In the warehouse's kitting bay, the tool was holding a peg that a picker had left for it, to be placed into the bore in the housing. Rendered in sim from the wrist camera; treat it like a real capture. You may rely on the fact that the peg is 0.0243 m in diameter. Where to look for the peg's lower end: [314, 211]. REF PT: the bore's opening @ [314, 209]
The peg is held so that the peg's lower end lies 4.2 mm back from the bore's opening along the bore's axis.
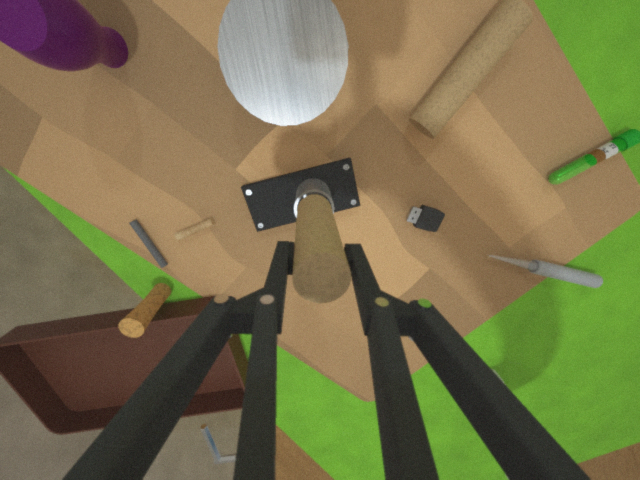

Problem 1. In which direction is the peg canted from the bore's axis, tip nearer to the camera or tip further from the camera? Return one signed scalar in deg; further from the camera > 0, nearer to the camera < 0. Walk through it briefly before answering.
If it were straight, the peg would be seen about 18° from end-on
It's seen about 18° from end-on
Its tail end leans 18 - 18 = 0°
Answer: 0

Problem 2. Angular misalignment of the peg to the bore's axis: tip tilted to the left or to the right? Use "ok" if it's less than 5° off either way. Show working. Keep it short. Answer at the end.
Tip at [314, 211]
50 mm back along its center line: [317, 240]
If it were straight, that would be at [316, 240]
The difference has a component of 1.0 px to the right
At about 1.85 px/mm, that's 1.0 / 1.85 = 0.5 mm
Its tail end leans asin(0.5 / 50) = 1° that way, so its tip points to the left
Answer: ok

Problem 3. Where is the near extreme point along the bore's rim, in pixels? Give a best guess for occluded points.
[312, 192]

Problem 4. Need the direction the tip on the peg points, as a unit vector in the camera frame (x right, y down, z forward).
[-0.05, -0.40, 0.91]

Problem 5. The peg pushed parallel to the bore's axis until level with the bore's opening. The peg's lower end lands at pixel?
[314, 209]
